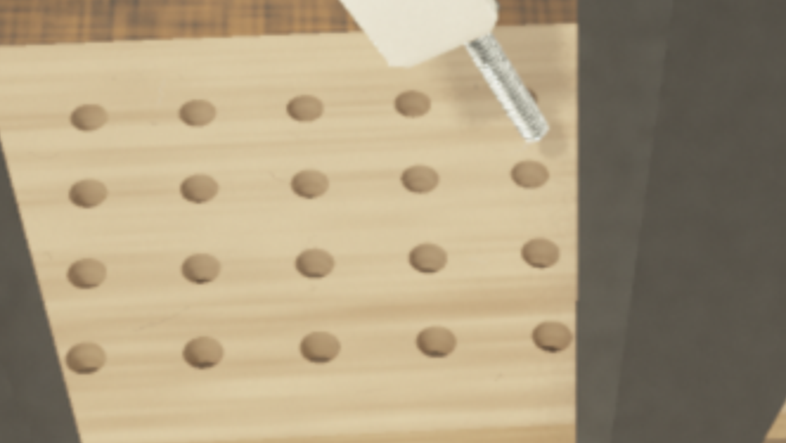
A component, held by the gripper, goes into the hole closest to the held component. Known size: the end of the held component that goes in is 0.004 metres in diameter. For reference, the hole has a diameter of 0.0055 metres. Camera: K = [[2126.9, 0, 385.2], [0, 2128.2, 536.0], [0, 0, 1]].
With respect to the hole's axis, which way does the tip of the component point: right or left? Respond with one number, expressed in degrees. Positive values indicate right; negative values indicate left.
28
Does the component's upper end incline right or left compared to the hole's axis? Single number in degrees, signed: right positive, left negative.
-28
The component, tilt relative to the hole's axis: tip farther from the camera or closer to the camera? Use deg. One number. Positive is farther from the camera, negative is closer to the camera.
0
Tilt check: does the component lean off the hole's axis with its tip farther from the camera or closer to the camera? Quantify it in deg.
0°
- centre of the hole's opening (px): (529, 174)
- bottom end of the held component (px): (535, 132)
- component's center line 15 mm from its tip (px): (489, 57)
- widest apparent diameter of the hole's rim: 39 px
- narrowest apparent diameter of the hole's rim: 29 px
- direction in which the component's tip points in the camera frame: [0.46, 0.53, 0.71]
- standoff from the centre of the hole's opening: 9 mm
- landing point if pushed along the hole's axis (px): (531, 177)
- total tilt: 28°
